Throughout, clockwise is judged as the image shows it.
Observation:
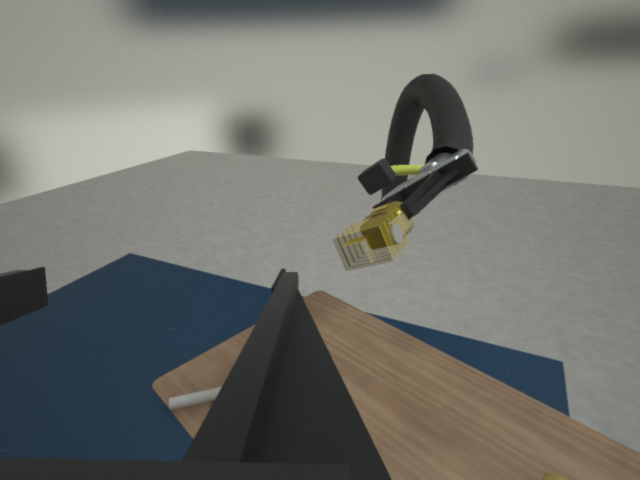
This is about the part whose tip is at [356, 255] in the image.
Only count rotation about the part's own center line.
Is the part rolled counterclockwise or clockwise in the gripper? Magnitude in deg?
clockwise, 11°
